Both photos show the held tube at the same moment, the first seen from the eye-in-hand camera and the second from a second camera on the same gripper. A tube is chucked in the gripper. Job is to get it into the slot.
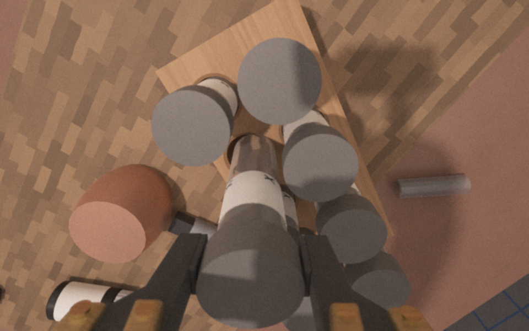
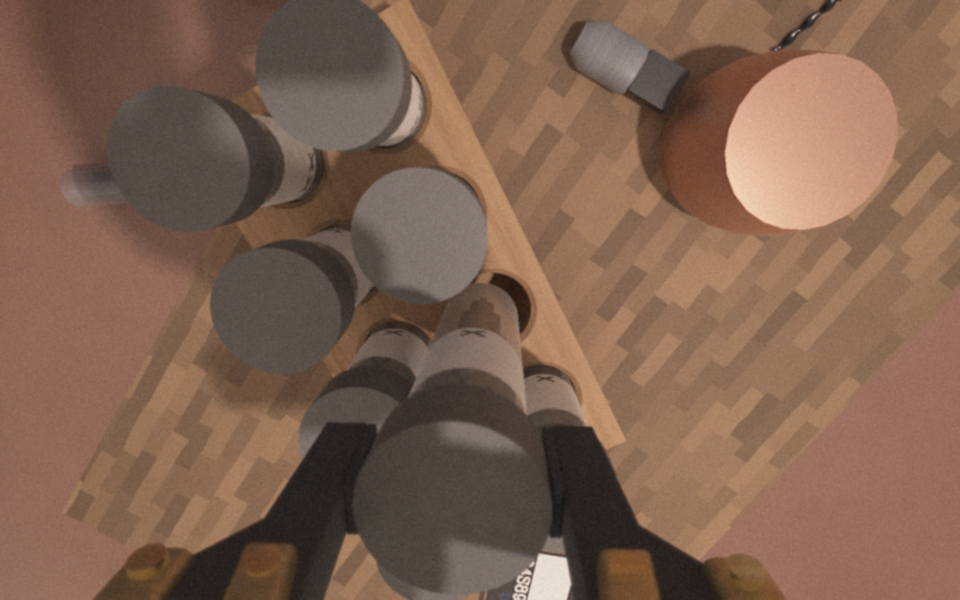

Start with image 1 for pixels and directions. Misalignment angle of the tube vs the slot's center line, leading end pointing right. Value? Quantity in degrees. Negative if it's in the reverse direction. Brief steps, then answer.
Leading end at (254, 153)
50 mm back along its center line: (253, 191)
If it were straight, that would be at (250, 190)
The difference has a component of 3.6 px right
At about 2.05 px/mm, that's 3.6 / 2.05 = 1.8 mm
Its tail end leans asin(1.8 / 50) = 2° that way, so its leading end points left
Final answer: -2
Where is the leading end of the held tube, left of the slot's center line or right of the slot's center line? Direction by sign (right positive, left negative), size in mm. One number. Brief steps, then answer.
Leading end at (254, 153), slot at (247, 156)
Gap along the axis ≈ 0.6 mm
Pushed straight in, it lands at (254, 152)
Its miss has a component of 6.1 px right
Scale that way ≈ 1.53 px/mm
Offset = 6.1 / 1.53 = 4.0 mm
Final answer: 4.0
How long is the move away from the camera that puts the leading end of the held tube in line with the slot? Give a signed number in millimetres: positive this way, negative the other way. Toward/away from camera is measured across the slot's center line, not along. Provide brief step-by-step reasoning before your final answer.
Image 1: leading end at (254, 153), slot at (247, 156)
Image 2: leading end at (481, 317), slot at (493, 311)
Let g be the gap along the axis, d the offset away from image 1's camera, and s the offset to the right in image 1
s ≈ 4.0 mm
In image 1 it looks -2.6 mm out along the axis: 0.38 g + 0.92 d - 0.03 s = -2.6
In image 2 it looks 2.1 mm out along the axis: 0.28 g - 0.94 d - 0.2 s = 2.1
Solving: g = 0.5 mm, d = -2.9 mm
Final answer: 2.9
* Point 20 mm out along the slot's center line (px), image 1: (245, 168)
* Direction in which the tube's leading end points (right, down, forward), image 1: [-0.02, -0.41, 0.91]
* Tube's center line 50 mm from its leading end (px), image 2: (473, 369)
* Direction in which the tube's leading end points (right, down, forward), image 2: [0.04, -0.25, 0.97]
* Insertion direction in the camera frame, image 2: [0.01, -0.26, 0.97]
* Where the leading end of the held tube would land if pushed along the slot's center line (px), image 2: (481, 317)
